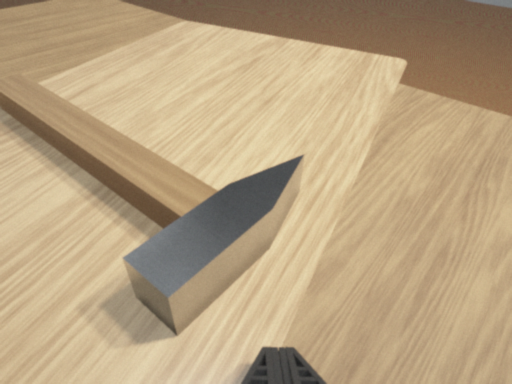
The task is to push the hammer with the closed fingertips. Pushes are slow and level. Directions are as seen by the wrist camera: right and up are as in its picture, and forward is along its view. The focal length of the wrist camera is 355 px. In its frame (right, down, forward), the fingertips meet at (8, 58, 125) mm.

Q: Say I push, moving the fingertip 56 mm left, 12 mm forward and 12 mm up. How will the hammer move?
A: It slides, and turns clockwise by about 20° (seen from above).

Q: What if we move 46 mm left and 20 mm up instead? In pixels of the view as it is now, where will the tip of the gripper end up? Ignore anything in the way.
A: (147, 300)
